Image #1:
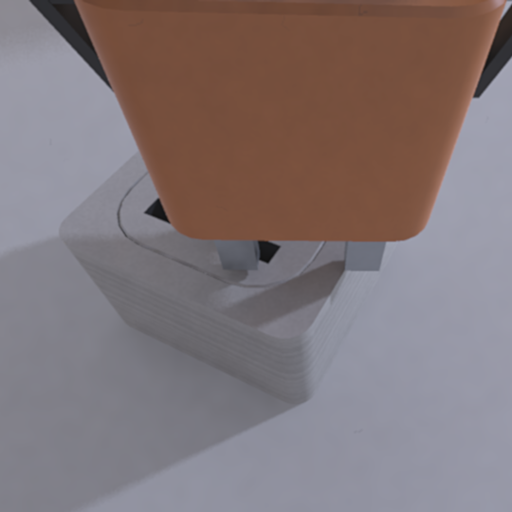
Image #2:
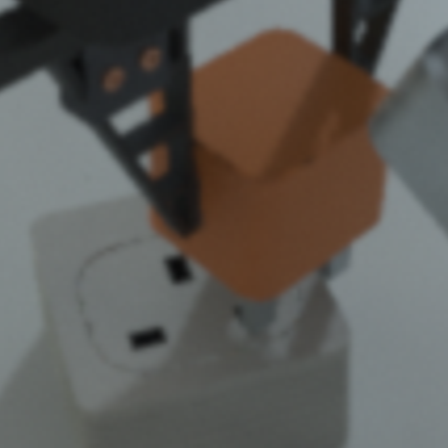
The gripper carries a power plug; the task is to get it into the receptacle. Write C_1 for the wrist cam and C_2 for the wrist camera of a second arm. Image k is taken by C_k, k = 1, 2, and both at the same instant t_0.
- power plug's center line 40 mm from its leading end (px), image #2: (271, 123)
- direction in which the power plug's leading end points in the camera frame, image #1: [-0.02, 0.44, 0.90]
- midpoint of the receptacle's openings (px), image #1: (236, 198)
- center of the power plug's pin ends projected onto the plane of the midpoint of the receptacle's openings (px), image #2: (263, 277)

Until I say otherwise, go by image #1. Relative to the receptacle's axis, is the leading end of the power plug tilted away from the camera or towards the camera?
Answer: away

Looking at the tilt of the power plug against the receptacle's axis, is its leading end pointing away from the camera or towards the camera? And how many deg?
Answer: away, 4 deg
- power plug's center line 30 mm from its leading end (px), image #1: (298, 70)
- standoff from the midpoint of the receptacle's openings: 1 mm

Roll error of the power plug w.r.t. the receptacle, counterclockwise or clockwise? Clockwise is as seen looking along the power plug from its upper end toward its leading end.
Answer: counterclockwise

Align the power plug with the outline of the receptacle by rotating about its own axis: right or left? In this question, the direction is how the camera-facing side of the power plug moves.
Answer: left

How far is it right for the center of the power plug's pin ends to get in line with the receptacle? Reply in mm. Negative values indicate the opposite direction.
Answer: -12

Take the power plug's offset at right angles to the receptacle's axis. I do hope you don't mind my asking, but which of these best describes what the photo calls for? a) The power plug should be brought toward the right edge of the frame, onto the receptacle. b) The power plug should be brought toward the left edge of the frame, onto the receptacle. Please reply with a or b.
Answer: b
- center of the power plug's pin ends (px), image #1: (302, 222)
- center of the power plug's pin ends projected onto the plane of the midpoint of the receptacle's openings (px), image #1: (302, 227)

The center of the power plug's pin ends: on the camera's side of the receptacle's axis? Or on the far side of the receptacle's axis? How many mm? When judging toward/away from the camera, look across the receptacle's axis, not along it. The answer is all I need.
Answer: camera's side, 10 mm

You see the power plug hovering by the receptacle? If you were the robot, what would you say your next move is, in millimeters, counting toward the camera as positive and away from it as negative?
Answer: -10 mm
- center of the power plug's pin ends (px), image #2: (263, 273)
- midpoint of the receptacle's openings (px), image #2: (188, 292)
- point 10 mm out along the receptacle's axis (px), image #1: (227, 156)

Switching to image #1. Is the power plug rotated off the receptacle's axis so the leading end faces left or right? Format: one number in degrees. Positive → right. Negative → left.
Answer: -1
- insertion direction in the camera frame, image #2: [0.01, 0.83, 0.56]
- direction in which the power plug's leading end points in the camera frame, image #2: [-0.06, 0.82, 0.57]

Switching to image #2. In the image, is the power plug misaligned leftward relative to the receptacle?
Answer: No

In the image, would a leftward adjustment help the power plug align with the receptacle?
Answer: Yes

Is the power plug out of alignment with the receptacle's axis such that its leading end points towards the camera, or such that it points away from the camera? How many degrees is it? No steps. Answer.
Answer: away, 2 deg

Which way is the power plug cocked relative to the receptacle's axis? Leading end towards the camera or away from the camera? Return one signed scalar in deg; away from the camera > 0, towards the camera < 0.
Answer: 2
